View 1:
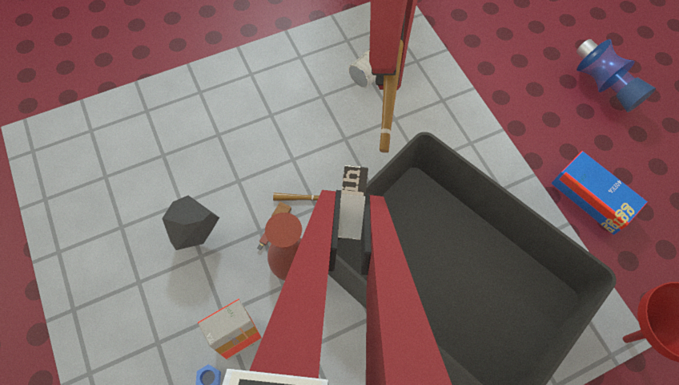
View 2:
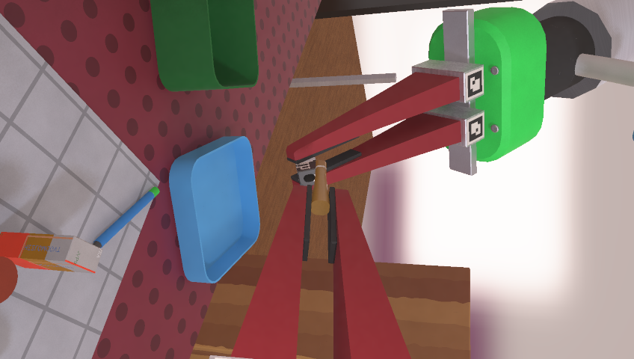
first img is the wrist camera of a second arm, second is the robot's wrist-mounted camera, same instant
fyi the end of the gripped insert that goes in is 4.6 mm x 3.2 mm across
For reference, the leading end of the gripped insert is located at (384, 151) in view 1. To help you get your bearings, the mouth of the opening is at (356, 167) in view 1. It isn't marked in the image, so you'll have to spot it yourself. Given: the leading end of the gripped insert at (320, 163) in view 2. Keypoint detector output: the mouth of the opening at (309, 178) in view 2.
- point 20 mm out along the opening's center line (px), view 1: (362, 111)
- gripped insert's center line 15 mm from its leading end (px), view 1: (388, 109)
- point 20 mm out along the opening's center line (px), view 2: (314, 197)
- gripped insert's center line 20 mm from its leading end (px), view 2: (320, 183)
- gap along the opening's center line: 6 mm
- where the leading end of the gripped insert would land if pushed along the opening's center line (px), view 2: (319, 158)
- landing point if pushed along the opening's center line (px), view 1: (382, 168)
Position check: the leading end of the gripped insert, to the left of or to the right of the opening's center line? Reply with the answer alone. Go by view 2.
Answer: right
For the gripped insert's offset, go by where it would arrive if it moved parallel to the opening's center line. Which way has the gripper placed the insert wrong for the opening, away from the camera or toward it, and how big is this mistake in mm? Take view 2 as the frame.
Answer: Toward the camera, 8 mm.
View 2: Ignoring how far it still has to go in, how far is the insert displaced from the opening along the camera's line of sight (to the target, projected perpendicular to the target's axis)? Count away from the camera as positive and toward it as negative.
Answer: -8 mm
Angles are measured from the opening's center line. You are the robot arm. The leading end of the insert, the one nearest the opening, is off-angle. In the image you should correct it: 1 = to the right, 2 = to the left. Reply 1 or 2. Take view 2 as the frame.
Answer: 2
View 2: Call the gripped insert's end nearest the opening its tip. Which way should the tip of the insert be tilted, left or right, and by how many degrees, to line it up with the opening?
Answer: Left, 7.7 degrees
